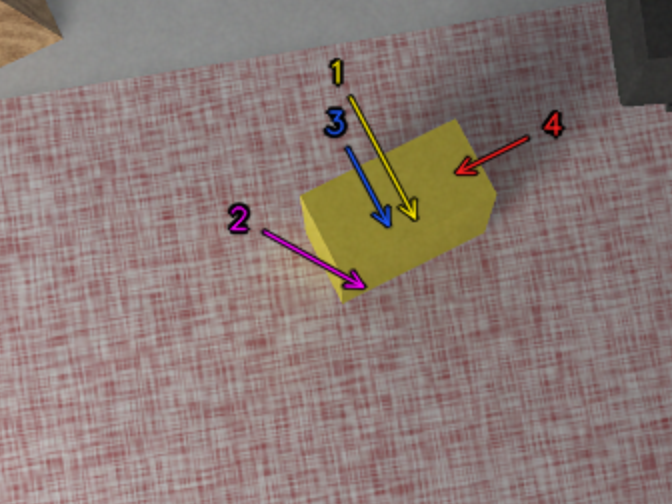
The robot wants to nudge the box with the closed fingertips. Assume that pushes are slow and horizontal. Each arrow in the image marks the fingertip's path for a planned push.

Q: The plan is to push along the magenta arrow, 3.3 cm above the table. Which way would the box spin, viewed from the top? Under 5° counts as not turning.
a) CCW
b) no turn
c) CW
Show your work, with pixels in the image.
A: The push goes from [264, 231] to [362, 286].
In the image, it goes mostly right.
The center of mass is at [396, 214].
The push's line passes below the center of mass.
Pushing right, below the center of mass, turns it counterclockwise.
Answer: a
